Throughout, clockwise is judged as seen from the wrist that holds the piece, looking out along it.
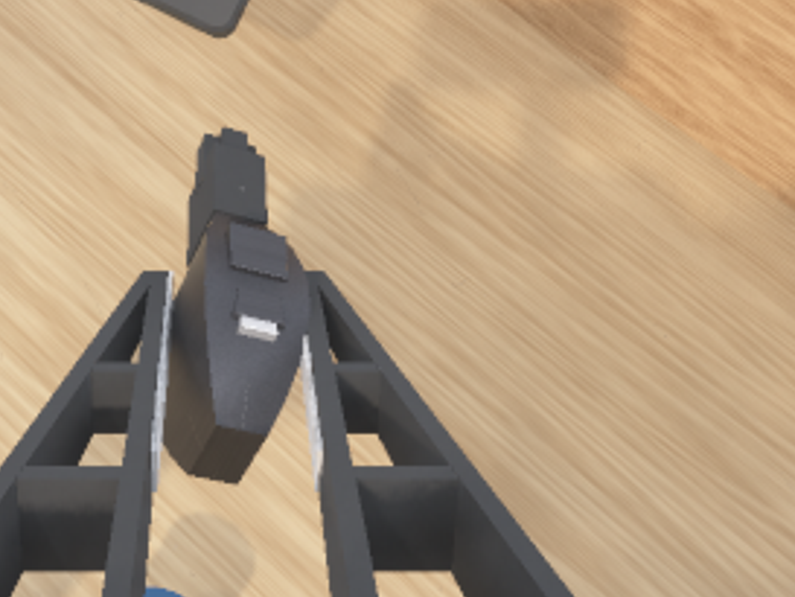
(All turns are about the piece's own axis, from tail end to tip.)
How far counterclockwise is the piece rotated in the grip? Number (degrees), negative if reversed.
-19
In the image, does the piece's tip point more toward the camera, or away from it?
away
